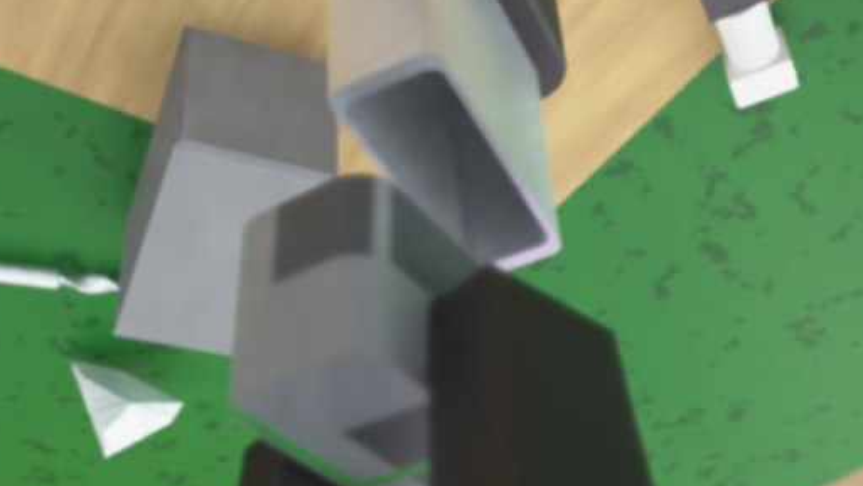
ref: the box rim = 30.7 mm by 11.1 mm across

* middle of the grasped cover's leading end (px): (415, 297)
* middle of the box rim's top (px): (454, 179)
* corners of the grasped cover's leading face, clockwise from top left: (224, 227), (370, 157), (577, 356), (448, 399)
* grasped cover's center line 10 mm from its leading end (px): (415, 391)
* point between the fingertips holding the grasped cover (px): (415, 388)
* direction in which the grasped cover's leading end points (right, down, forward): [0.00, -0.87, 0.49]
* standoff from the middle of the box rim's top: 12 mm
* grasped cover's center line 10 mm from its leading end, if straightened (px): (420, 390)
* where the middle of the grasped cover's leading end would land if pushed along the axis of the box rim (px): (410, 199)
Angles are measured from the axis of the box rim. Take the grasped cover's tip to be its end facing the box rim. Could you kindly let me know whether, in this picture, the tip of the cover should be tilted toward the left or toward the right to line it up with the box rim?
The tip should be tilted toward the left.
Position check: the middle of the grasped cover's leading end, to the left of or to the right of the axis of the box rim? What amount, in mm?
4 mm left
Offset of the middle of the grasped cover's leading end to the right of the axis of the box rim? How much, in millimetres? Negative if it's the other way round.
-4
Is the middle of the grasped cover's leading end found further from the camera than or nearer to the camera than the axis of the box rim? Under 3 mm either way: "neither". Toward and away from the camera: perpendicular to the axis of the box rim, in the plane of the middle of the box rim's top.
neither
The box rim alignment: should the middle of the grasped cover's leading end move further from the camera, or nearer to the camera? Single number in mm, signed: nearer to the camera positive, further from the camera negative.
2
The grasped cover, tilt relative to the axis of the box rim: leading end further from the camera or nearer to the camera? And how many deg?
1° nearer
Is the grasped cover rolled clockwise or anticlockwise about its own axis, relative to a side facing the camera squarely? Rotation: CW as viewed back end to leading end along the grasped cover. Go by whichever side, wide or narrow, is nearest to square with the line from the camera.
anticlockwise
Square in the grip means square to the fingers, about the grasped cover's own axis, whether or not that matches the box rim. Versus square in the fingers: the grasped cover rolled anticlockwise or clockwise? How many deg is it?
16° clockwise
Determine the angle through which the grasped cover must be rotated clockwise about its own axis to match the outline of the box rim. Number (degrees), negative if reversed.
8
